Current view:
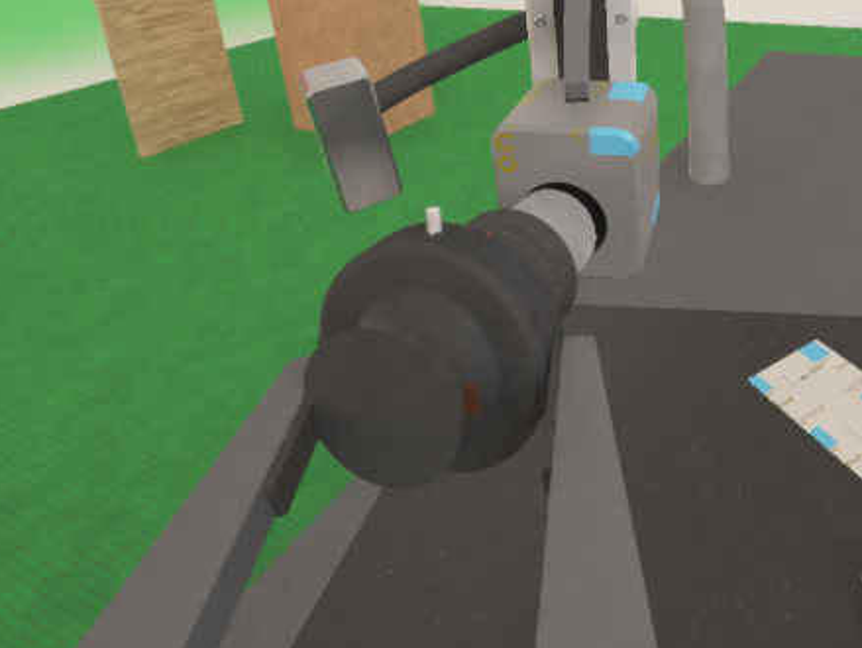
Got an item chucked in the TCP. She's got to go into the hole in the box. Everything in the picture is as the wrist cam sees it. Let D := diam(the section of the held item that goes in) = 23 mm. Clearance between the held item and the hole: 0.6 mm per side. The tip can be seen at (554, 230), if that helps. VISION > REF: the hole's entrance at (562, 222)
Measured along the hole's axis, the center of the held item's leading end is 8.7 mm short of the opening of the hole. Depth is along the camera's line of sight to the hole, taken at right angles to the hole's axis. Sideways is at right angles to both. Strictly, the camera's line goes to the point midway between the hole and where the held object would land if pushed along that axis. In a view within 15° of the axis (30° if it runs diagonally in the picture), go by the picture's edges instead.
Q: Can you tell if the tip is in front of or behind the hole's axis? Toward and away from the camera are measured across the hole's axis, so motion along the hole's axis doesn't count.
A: in front

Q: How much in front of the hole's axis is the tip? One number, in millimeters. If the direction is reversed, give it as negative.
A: 3.2

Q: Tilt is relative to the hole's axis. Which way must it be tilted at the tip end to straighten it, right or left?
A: left

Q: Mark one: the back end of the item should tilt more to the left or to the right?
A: right

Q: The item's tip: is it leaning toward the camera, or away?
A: away

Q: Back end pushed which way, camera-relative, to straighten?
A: Away from the camera.
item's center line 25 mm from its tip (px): (512, 274)
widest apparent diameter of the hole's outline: 89 px
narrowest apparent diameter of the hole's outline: 73 px
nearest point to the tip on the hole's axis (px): (553, 240)
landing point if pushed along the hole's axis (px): (563, 212)
